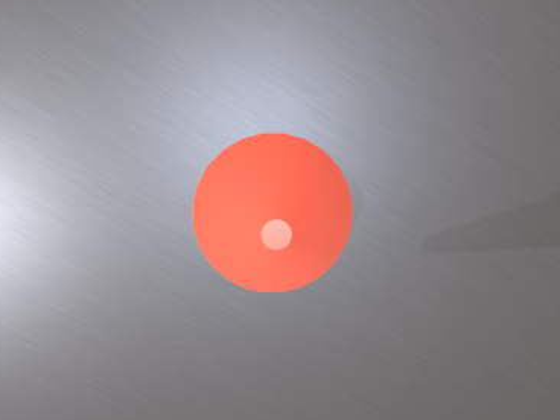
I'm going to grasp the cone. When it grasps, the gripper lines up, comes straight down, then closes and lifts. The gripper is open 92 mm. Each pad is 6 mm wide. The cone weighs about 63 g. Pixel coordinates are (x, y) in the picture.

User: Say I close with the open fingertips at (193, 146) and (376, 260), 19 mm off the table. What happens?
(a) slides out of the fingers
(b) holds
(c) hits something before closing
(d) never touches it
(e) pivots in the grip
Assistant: a
